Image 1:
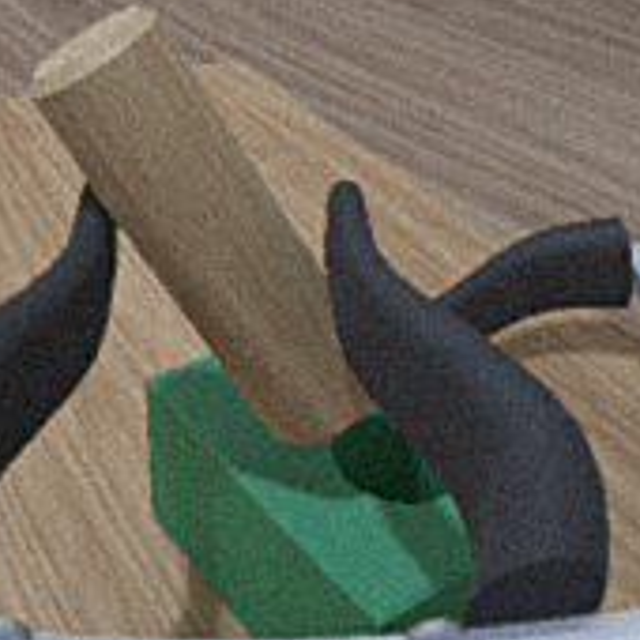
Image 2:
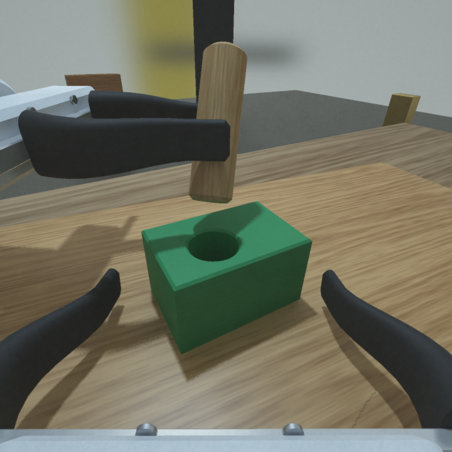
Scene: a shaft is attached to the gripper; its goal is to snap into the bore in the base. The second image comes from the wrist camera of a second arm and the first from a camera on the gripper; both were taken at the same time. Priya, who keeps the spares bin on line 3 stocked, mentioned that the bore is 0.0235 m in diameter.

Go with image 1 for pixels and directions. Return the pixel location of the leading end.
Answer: (331, 403)
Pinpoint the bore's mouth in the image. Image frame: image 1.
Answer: (405, 451)
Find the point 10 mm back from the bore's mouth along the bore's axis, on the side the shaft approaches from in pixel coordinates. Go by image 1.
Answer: (411, 408)
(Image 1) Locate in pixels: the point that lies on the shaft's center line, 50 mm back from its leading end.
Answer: (161, 157)
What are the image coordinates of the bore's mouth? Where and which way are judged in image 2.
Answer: (213, 243)
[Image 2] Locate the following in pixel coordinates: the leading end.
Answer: (210, 201)
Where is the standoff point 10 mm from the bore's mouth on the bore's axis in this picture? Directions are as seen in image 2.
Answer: (213, 225)
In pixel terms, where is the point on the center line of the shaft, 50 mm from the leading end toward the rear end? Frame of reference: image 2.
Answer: (221, 95)
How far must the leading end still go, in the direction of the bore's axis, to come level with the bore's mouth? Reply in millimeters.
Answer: 14.3 mm
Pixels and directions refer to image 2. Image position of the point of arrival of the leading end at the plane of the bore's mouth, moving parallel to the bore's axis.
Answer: (210, 226)
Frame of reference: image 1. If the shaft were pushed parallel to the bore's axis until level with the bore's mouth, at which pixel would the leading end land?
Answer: (325, 465)
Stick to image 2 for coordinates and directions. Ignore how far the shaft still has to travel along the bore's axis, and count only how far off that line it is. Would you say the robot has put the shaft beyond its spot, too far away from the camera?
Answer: Yes
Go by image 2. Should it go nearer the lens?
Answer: Yes
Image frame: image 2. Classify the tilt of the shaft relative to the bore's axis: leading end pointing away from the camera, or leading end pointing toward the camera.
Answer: toward
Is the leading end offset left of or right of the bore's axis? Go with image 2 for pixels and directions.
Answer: left
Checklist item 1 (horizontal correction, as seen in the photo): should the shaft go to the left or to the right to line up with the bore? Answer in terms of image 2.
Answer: Right
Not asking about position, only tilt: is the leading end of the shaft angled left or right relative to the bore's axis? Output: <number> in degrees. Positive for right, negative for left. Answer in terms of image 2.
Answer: -7
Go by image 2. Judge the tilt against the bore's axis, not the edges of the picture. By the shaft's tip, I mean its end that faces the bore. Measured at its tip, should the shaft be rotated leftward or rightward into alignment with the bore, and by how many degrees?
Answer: Rightward, 7°
